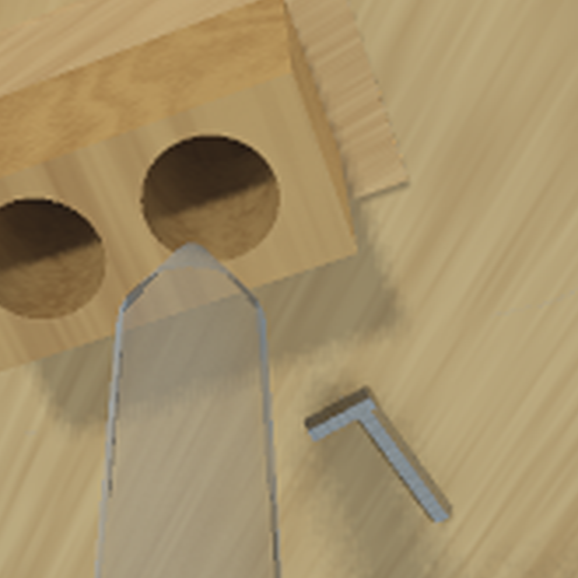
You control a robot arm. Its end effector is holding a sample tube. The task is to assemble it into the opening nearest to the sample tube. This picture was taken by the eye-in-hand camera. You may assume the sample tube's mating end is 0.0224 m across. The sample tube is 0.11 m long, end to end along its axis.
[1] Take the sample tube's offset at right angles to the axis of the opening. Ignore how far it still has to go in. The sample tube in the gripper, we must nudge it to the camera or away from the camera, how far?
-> Away from the camera, 7 mm.
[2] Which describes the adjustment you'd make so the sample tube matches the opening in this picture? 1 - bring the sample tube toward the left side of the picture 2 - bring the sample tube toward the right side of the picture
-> 2
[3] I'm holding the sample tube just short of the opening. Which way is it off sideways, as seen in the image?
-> Left.
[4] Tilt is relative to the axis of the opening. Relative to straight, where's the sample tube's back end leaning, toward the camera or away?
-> It's leaning away from the camera.
